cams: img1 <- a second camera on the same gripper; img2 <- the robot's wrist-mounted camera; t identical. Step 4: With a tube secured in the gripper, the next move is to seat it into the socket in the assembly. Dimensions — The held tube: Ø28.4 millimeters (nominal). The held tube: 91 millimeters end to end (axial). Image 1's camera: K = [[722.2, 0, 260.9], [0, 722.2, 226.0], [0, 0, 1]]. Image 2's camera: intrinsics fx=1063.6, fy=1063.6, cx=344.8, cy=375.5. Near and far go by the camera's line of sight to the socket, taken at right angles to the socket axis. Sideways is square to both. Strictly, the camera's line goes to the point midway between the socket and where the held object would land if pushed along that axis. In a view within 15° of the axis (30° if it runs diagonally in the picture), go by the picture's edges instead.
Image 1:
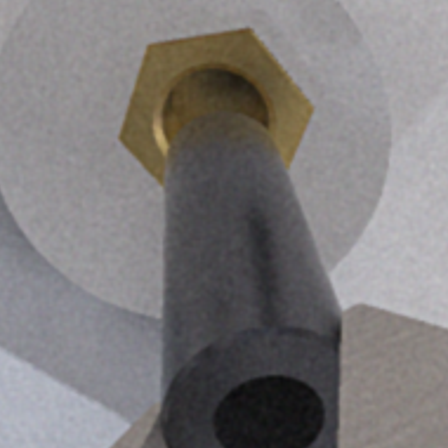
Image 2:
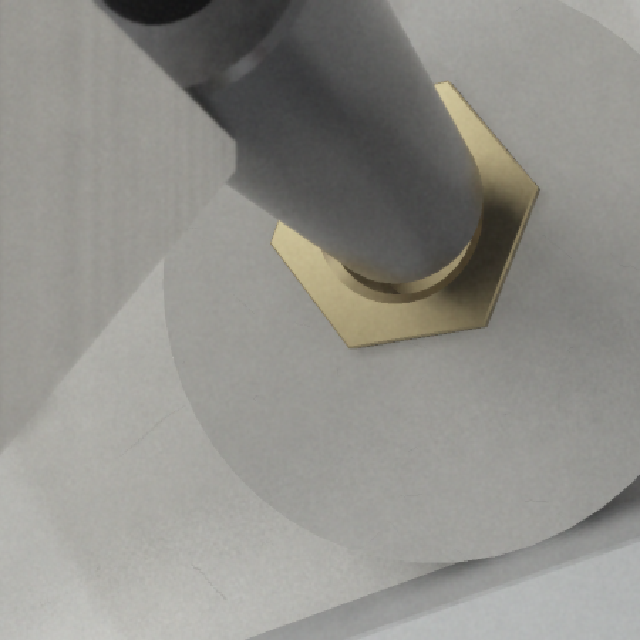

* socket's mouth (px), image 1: (215, 124)
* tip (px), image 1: (223, 167)
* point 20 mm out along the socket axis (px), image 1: (210, 149)
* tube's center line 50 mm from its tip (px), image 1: (241, 268)
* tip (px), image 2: (398, 200)
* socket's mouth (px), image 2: (397, 216)
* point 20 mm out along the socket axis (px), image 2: (361, 199)
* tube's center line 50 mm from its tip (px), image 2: (308, 100)
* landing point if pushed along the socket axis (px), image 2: (428, 215)
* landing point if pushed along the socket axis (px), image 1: (226, 143)
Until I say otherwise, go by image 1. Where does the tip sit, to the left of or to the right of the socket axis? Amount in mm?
right, 3.9 mm
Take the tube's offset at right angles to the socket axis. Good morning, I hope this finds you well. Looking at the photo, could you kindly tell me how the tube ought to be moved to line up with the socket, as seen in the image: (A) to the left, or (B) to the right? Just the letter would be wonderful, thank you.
A
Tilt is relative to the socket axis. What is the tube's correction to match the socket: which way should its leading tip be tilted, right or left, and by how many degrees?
Right, 7 degrees
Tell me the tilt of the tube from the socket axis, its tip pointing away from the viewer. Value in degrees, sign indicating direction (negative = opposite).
0
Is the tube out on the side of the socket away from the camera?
Yes
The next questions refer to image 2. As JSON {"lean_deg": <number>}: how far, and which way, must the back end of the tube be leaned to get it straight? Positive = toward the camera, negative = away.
{"lean_deg": -2}
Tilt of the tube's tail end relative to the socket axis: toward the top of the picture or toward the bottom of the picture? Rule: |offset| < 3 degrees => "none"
up
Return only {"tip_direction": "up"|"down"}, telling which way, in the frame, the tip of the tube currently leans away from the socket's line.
{"tip_direction": "down"}
